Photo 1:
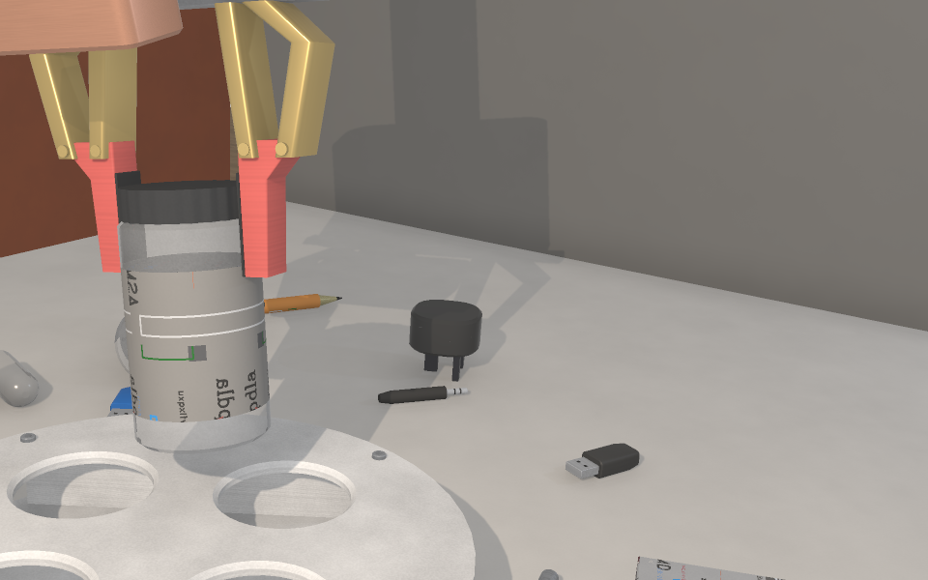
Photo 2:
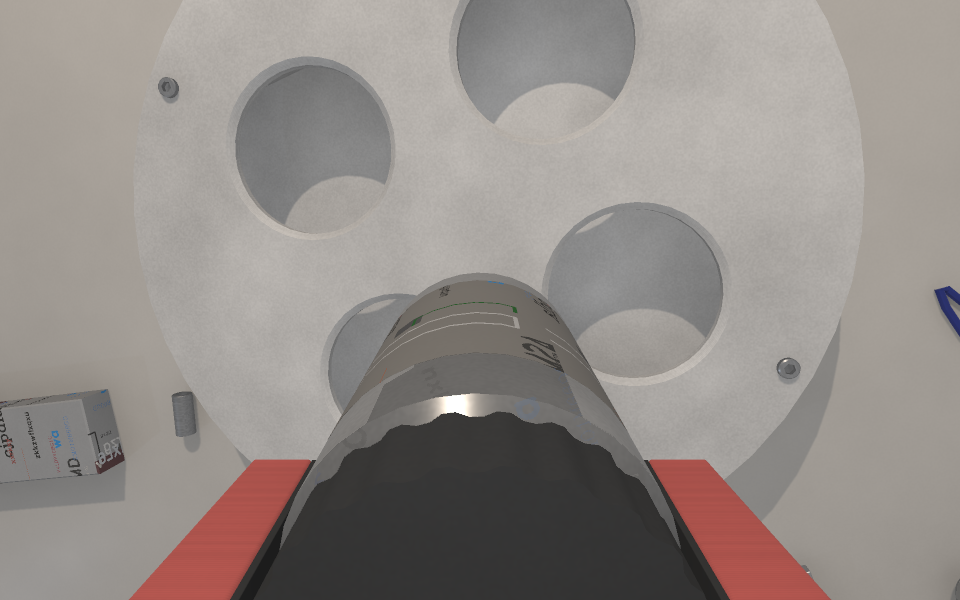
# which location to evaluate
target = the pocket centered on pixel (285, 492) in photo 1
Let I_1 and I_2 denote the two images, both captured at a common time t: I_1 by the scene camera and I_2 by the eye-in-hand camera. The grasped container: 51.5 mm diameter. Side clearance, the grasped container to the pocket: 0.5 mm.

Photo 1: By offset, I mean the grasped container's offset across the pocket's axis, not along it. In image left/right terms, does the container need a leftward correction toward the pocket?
No

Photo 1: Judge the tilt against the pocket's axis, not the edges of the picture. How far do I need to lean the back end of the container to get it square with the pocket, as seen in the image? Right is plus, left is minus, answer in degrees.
4°

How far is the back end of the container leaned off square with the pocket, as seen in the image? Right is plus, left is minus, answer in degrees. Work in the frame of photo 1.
-4°

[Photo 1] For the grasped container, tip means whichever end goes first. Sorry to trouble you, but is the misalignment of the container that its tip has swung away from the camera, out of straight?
No

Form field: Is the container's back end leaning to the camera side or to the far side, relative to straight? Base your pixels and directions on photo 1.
The back end leans 8° to the far side.
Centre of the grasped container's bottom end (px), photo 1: x=204, y=433
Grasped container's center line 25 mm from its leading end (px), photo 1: x=199, y=371
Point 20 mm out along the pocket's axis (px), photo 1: x=286, y=446
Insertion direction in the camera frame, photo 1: [-0.07, 0.95, 0.29]
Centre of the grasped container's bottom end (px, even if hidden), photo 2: x=480, y=363
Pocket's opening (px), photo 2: x=401, y=378
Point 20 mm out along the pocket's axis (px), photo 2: x=383, y=397
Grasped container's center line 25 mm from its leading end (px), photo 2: x=480, y=399
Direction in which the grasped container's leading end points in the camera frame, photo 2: [0.00, -0.22, 0.97]
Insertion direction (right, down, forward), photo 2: [0.13, -0.14, 0.98]
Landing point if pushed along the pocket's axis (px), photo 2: x=490, y=343
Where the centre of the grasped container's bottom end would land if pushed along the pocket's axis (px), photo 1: x=204, y=490

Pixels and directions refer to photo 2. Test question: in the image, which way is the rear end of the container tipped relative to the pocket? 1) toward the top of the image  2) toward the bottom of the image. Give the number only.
2

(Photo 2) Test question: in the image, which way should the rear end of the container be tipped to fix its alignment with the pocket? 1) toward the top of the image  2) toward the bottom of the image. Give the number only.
1
